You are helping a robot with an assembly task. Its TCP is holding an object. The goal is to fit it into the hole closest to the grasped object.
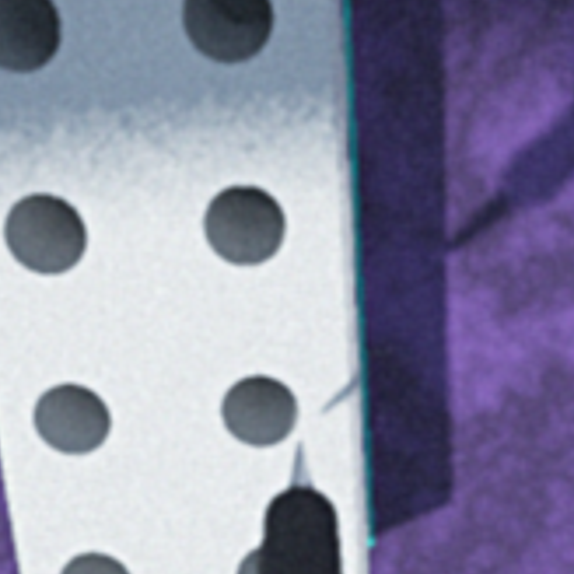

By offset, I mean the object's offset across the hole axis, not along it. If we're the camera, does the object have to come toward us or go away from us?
toward us

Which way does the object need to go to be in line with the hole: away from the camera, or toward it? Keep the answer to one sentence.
It needs to go toward the camera.

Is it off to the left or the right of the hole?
right

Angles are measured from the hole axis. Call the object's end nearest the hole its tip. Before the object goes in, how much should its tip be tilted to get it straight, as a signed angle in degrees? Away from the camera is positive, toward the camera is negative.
-9.4°

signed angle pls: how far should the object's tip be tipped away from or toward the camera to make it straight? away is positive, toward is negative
-9.4°
